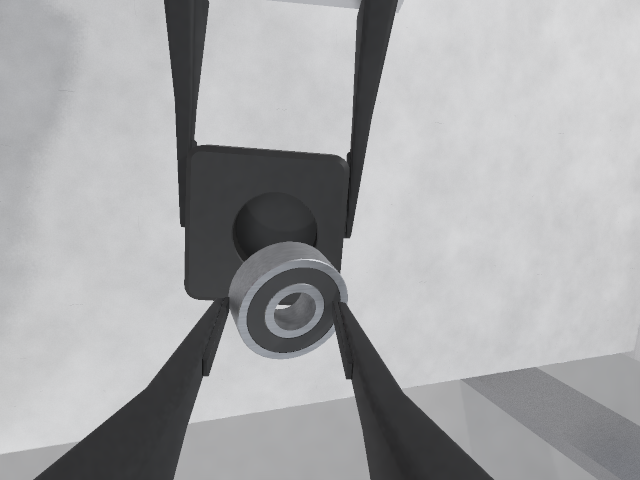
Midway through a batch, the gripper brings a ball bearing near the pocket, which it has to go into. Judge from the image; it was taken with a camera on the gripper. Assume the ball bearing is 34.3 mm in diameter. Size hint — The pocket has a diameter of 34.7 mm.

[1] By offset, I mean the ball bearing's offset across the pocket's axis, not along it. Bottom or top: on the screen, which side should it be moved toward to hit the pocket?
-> top
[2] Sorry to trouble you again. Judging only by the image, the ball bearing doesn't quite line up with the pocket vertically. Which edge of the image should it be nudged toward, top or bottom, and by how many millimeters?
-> Top, 7.7 mm
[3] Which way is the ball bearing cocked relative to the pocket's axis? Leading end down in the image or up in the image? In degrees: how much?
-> Up, 12.5°
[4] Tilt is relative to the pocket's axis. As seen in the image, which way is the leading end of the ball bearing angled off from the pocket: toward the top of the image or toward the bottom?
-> top
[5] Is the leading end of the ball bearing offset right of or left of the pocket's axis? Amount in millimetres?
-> Right, 4.9 mm
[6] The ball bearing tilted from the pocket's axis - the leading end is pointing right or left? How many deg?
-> Left, 19.9°
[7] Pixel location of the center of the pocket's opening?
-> [275, 235]
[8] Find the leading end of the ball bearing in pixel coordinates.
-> [282, 291]
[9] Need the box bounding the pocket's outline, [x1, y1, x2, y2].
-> [232, 193, 317, 275]
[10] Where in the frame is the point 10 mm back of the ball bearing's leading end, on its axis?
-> [293, 308]
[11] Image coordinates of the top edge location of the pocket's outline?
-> [274, 193]
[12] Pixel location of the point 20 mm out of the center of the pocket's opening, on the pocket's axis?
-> [272, 246]
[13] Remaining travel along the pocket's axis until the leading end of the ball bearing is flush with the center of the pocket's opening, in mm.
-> Hard to tell from nearly end-on: probably 33 to 53 mm. A side view would help.
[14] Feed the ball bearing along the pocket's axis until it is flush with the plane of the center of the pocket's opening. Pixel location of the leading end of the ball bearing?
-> [287, 253]
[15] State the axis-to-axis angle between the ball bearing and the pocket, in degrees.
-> 23.8°
